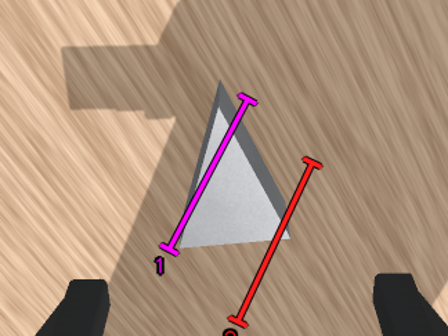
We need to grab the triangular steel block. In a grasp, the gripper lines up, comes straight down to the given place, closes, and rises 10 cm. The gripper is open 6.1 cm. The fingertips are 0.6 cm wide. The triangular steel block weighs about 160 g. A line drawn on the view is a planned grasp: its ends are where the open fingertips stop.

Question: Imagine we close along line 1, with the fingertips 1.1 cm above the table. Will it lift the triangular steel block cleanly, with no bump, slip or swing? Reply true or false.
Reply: true
